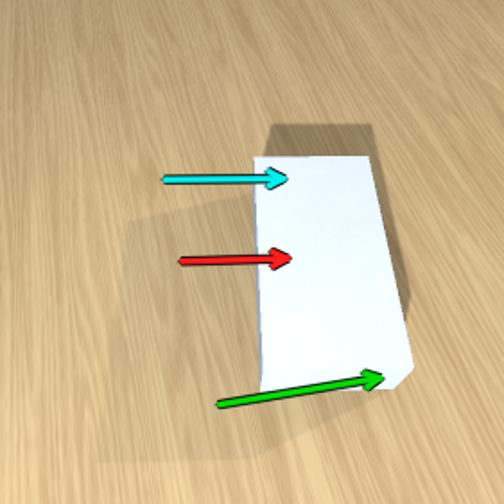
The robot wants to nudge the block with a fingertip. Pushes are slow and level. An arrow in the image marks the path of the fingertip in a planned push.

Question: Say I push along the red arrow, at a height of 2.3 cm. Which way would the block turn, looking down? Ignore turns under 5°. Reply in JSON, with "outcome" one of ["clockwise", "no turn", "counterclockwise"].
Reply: {"outcome": "no turn"}
